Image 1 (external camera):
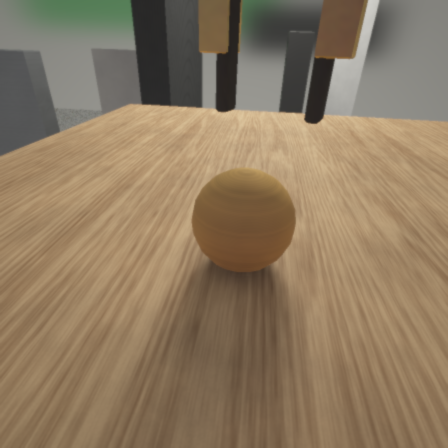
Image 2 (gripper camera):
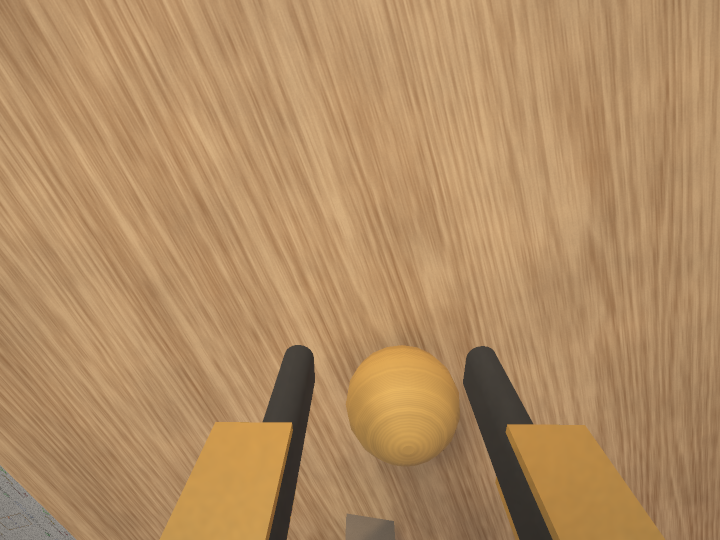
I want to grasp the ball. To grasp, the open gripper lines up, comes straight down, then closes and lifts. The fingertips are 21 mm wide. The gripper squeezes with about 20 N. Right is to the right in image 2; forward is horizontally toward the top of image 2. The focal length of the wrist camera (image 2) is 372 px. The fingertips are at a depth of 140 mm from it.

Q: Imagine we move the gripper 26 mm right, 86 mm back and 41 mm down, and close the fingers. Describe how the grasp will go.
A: A finger hits the ball on the way in.
